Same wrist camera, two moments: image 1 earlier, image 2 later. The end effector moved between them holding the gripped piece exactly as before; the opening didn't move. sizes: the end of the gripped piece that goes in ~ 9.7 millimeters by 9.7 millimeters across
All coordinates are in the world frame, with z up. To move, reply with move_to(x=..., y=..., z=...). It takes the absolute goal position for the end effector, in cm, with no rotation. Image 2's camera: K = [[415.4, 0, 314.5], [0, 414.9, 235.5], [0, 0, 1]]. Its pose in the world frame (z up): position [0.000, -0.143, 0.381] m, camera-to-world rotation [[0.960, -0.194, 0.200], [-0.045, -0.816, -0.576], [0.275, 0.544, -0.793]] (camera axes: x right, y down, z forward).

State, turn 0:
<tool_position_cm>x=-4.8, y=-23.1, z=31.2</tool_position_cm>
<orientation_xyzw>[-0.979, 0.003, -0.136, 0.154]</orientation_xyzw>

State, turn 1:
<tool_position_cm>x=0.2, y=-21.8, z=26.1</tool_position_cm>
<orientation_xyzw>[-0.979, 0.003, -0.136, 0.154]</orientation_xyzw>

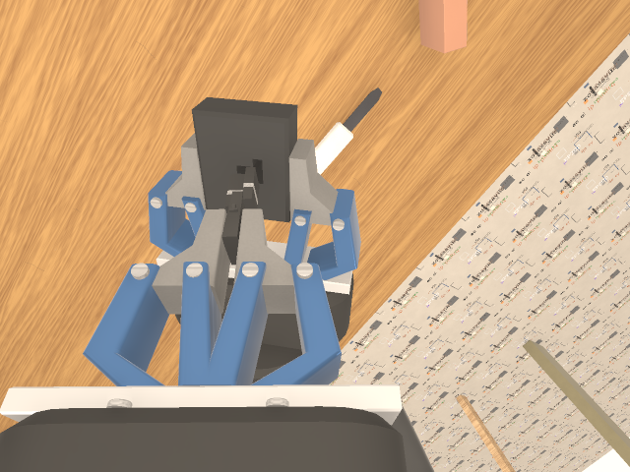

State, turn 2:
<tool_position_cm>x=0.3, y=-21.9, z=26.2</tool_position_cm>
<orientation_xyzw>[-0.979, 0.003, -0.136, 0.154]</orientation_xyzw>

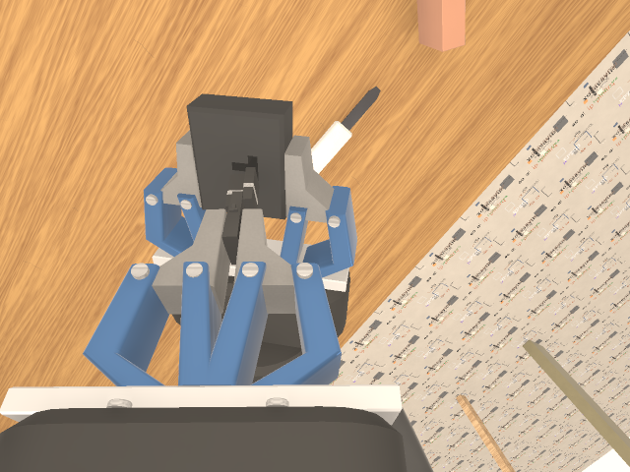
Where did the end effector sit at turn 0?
x=-4.8, y=-23.1, z=31.2
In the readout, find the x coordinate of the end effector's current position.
0.3
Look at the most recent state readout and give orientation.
[-0.979, 0.003, -0.136, 0.154]
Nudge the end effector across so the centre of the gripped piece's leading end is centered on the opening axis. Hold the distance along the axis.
move_to(x=0.2, y=-21.7, z=26.2)
